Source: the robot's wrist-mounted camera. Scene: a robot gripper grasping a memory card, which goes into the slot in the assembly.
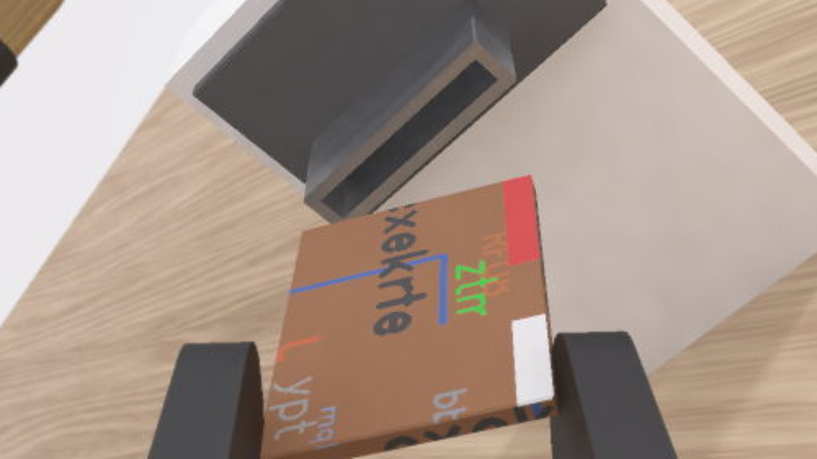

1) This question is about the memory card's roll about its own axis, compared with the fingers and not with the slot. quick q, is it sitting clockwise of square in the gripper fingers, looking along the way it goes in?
no
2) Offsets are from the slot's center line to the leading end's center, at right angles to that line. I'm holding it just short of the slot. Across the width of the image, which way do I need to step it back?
To the left.
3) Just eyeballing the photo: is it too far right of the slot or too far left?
It's too far right.
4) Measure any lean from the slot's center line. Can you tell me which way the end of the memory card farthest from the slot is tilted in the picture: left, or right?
Left
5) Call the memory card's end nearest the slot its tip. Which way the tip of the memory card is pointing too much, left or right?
It points too much to the right.
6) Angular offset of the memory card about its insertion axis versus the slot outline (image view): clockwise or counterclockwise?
clockwise
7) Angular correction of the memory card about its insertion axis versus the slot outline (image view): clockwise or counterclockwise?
counterclockwise
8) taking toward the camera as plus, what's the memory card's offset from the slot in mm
+2 mm
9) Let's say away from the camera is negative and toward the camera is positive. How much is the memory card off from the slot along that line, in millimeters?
+2 mm
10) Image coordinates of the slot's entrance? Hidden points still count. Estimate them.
(406, 142)
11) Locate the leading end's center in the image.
(417, 210)
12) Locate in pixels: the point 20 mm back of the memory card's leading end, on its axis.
(410, 338)
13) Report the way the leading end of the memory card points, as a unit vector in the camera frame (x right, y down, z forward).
[0.03, -0.50, 0.86]
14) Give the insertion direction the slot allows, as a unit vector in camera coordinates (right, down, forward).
[-0.01, -0.49, 0.87]
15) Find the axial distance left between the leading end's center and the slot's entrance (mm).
17 mm
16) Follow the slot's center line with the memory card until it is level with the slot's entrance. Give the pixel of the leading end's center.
(416, 129)
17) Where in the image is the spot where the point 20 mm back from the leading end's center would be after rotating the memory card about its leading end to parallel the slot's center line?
(418, 335)
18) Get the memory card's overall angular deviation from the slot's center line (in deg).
2°
